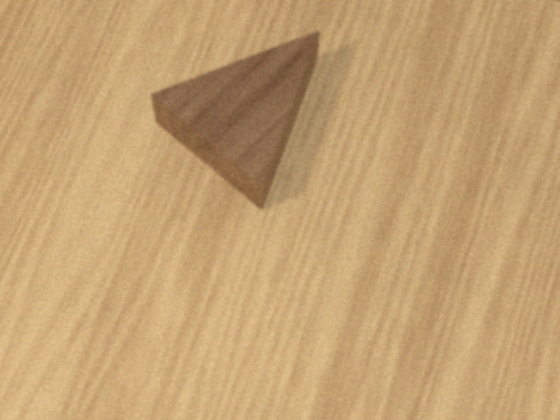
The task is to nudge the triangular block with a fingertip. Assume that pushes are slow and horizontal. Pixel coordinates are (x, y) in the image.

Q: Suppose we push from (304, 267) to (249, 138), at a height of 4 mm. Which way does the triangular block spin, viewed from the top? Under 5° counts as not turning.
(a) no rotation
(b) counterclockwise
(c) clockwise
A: c
